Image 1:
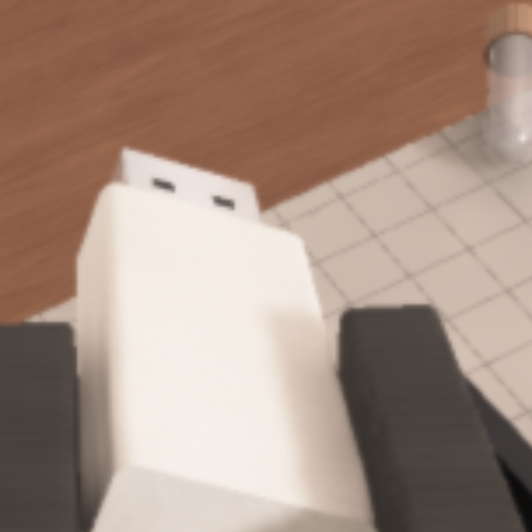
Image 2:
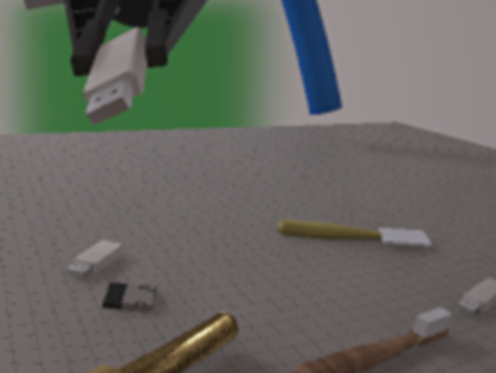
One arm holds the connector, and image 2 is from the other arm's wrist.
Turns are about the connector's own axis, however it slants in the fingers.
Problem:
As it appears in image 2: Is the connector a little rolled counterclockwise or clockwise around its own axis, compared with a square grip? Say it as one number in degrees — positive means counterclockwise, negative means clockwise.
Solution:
20
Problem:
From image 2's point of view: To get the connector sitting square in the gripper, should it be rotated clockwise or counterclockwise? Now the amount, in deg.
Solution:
20° clockwise
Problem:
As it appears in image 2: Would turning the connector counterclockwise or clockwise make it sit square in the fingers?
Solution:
Clockwise
